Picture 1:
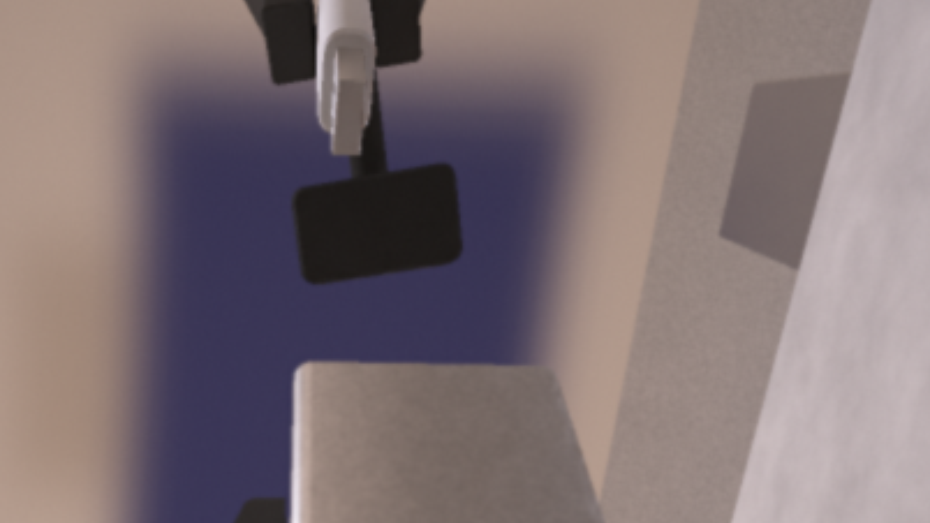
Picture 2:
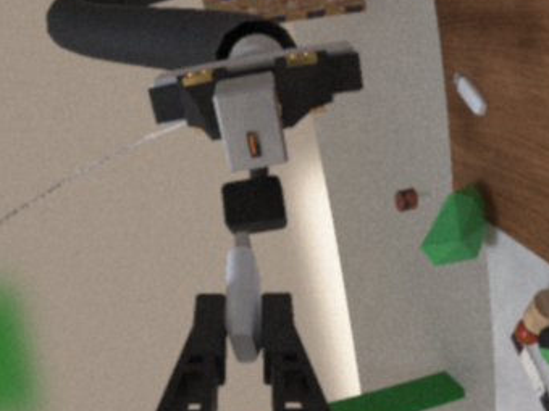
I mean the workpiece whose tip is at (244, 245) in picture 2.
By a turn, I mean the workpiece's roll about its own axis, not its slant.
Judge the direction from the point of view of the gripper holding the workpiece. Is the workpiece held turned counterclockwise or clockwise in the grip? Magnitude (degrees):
Counterclockwise, 11°

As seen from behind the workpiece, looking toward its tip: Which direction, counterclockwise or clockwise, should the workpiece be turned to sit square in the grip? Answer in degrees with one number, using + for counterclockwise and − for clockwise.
-11

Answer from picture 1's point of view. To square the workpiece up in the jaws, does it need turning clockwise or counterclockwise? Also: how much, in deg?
Counterclockwise, 11°
